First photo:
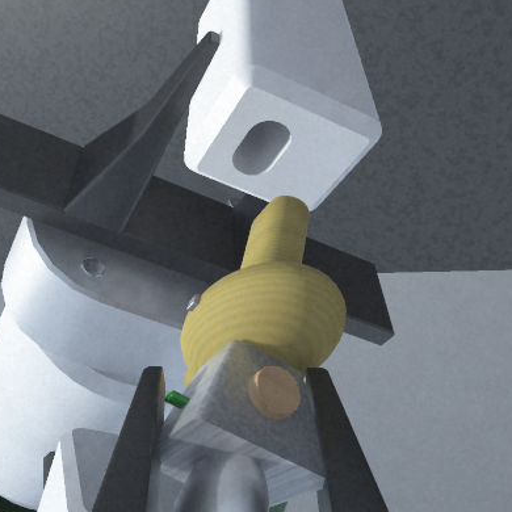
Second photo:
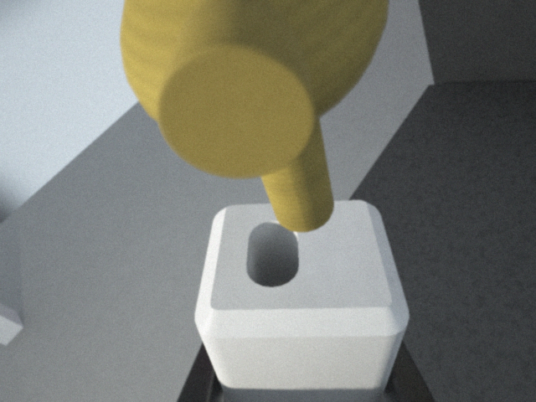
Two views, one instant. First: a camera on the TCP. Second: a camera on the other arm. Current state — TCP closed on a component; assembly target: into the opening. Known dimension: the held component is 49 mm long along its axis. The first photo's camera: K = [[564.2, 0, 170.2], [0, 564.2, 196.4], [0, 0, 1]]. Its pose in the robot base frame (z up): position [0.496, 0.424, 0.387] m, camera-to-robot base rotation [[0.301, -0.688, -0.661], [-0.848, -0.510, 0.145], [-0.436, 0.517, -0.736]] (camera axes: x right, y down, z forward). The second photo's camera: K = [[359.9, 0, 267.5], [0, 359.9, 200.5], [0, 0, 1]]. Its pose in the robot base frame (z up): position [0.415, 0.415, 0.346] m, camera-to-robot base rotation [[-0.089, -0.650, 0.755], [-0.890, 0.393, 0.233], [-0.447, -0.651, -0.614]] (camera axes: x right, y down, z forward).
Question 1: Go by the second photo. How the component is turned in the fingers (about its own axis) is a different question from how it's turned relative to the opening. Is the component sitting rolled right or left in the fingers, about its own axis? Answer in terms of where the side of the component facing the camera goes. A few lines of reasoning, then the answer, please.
Across its tip, its midline runs from (277, 199) to (330, 189)
Square in the fingers, that would run from (280, 208) to (325, 181)
So it's rolled about 28° left
Answer: Left
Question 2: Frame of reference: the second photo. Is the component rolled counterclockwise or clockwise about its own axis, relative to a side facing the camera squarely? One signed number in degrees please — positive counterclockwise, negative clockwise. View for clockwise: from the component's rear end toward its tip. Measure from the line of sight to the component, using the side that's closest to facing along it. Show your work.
Across its tip, its midline runs from (277, 199) to (330, 189)
Square to the camera, that would run from (277, 201) to (329, 187)
So it's rolled about 6° clockwise
Answer: -6
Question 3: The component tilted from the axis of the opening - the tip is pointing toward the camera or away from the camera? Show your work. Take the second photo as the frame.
If it were straight, the component would be seen about 49° from end-on
It's seen about 43° from end-on
Its rear end leans 49 - 43 = 6° toward the camera, so its tip points away from the camera
Answer: Away
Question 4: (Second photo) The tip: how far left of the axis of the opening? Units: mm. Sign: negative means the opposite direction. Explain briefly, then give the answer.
Tip at (303, 194), opening at (272, 251)
Gap along the axis ≈ 11.6 mm
Pushed straight in, it lands at (304, 262)
Its miss has a component of 30.8 px right
Scale that way ≈ 7.63 px/mm
Offset = 30.8 / 7.63 = 4.0 mm
Answer: -4.0
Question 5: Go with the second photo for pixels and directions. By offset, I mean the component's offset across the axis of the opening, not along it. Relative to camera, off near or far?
Near
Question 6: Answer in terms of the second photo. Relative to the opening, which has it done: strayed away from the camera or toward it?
toward
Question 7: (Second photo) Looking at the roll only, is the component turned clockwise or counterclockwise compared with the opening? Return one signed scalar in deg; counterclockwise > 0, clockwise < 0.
1
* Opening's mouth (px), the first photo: (260, 149)
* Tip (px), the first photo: (280, 218)
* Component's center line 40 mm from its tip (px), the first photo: (219, 504)
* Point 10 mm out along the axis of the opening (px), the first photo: (262, 191)
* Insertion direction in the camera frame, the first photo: [0.09, -0.68, 0.73]
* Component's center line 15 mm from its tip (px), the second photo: (269, 65)
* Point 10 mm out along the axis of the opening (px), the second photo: (266, 194)
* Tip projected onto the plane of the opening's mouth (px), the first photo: (276, 167)
